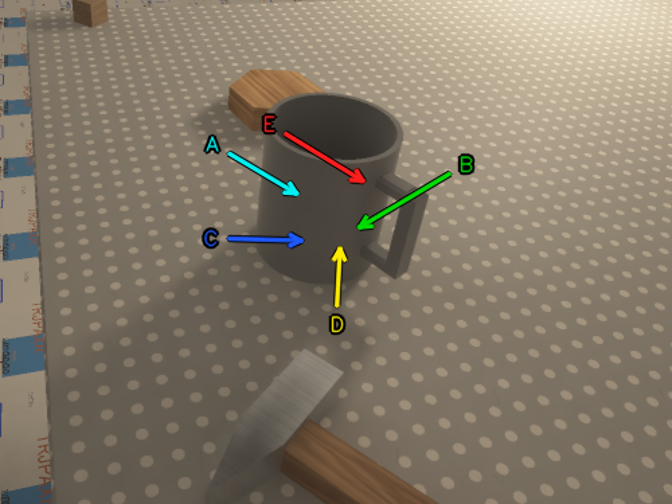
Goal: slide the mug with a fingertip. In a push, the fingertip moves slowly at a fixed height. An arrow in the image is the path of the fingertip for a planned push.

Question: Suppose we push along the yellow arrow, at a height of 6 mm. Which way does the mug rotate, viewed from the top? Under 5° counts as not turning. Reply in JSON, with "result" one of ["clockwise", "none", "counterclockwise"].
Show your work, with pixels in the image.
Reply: The push goes from (337, 305) to (340, 248).
In the image, it goes mostly up.
The center of mass is at (329, 200). Projected to the push's height, it's at (322, 240).
The push's line passes right of the center of mass.
Pushing up, right of the center of mass, turns it counterclockwise.
Answer: {"result": "counterclockwise"}
